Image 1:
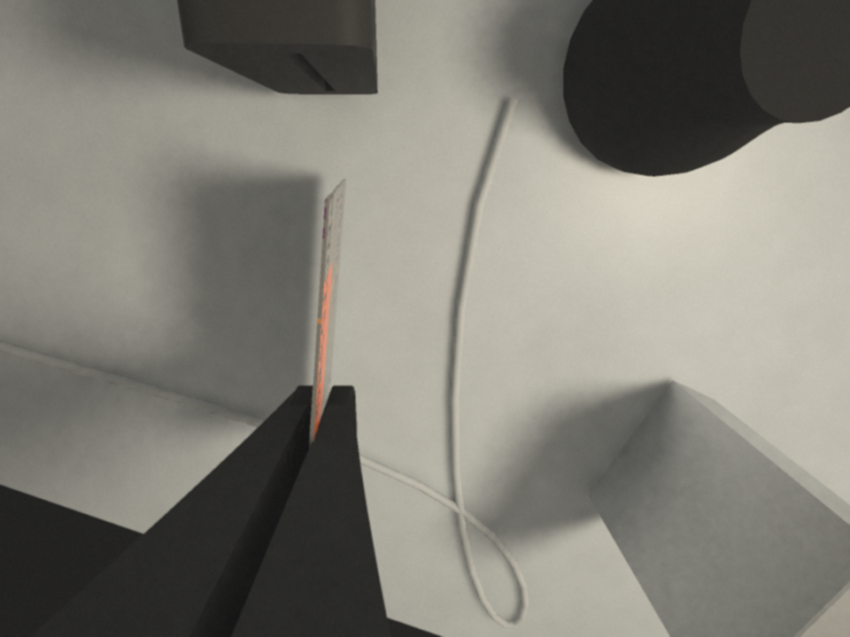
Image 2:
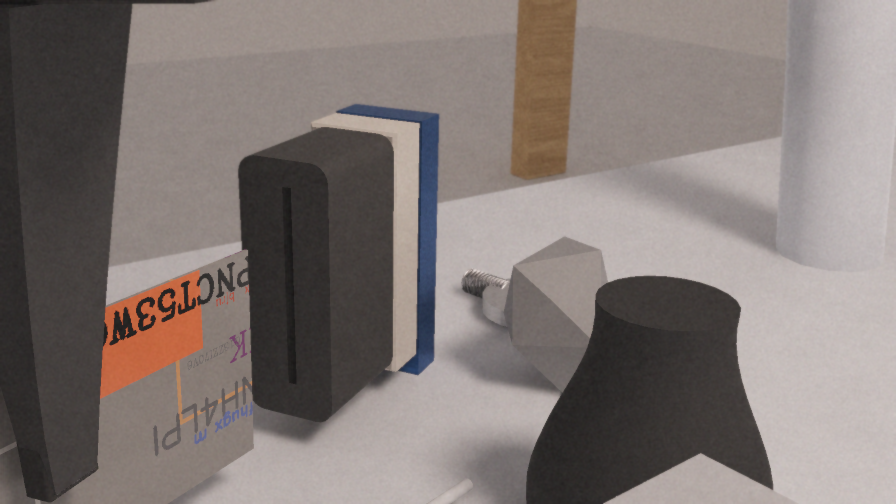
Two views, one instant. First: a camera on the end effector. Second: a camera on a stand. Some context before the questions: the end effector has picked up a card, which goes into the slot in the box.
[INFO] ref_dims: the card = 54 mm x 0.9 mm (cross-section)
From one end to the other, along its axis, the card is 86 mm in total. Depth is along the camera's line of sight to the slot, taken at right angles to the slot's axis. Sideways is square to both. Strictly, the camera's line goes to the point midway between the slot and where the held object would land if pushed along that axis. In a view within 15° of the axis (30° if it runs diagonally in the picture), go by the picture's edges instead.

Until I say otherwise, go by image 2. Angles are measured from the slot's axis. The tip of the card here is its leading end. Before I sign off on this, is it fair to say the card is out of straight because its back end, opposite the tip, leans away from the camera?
Yes
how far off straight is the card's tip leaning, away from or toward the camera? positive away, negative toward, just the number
-6°
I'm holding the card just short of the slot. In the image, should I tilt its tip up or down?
Up
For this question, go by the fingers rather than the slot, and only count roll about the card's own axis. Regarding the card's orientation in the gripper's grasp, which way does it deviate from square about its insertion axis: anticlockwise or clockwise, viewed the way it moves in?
Clockwise
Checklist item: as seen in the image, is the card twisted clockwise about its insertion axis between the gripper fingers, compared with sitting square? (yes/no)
Yes
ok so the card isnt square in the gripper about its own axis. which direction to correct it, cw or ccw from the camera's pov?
ccw
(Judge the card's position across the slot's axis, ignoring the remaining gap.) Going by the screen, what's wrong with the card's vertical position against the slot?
It's low
